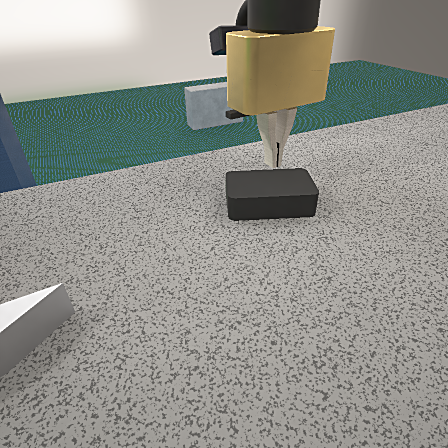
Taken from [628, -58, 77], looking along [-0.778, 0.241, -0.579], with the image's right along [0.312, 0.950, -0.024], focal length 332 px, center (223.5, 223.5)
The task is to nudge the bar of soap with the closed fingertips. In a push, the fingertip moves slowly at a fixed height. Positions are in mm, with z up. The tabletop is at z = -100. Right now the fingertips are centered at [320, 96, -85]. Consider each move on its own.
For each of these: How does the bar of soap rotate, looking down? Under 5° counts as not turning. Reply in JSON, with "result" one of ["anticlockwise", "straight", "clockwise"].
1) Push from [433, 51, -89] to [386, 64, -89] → {"result": "straight"}
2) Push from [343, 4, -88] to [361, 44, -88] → {"result": "straight"}
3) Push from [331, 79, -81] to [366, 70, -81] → {"result": "straight"}
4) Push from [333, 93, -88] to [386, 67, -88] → {"result": "clockwise"}
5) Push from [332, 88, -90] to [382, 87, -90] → {"result": "clockwise"}
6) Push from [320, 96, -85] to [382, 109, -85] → {"result": "clockwise"}
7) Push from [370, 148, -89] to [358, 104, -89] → {"result": "anticlockwise"}
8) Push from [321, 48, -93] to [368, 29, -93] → {"result": "anticlockwise"}
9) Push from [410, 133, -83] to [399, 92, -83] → {"result": "clockwise"}
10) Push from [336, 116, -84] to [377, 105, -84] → {"result": "clockwise"}
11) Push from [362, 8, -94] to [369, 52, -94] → {"result": "straight"}
